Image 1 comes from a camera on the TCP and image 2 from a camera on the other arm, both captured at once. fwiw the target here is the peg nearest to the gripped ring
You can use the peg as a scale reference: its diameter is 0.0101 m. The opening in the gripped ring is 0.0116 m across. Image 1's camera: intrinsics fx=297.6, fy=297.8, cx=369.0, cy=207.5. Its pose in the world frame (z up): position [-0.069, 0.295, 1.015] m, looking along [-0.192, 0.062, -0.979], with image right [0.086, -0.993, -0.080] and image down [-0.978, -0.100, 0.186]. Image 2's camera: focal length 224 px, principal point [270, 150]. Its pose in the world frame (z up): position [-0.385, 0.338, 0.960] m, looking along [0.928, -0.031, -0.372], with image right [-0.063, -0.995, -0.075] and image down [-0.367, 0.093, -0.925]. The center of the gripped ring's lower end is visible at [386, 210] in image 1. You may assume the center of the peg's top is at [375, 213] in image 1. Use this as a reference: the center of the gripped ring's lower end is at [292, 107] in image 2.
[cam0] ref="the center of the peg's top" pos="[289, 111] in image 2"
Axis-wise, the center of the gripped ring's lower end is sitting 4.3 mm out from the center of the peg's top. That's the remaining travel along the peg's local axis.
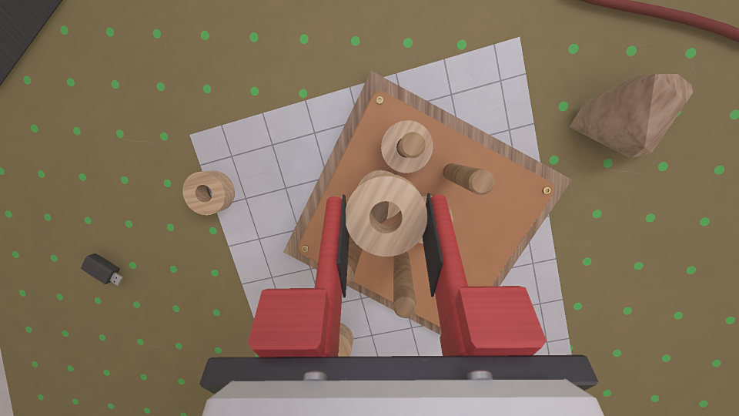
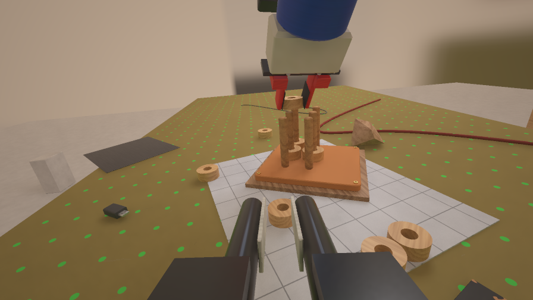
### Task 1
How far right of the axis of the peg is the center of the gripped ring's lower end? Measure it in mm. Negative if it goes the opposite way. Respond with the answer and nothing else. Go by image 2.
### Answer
4.0
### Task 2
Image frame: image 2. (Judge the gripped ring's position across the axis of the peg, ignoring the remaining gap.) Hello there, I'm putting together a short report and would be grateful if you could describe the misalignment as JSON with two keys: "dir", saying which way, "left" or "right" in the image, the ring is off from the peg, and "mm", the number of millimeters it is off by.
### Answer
{"dir": "right", "mm": 4.0}
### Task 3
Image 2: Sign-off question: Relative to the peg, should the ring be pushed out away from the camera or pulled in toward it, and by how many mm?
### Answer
In toward the camera, 3.3 mm
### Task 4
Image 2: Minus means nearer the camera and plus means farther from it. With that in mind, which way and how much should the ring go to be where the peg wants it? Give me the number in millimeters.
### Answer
-3.3 mm
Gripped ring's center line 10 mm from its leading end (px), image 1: [385, 215]
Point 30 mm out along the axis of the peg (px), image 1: [369, 233]
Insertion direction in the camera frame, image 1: [0.08, -0.19, 0.98]
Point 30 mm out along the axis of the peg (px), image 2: [288, 88]
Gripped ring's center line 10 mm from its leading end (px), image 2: [291, 100]
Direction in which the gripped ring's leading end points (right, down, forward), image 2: [0.08, 0.93, 0.37]
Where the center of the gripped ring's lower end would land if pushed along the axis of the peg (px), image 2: [292, 110]
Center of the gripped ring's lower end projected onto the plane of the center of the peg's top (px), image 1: [386, 208]
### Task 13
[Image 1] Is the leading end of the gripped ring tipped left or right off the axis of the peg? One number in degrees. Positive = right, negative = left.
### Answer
0
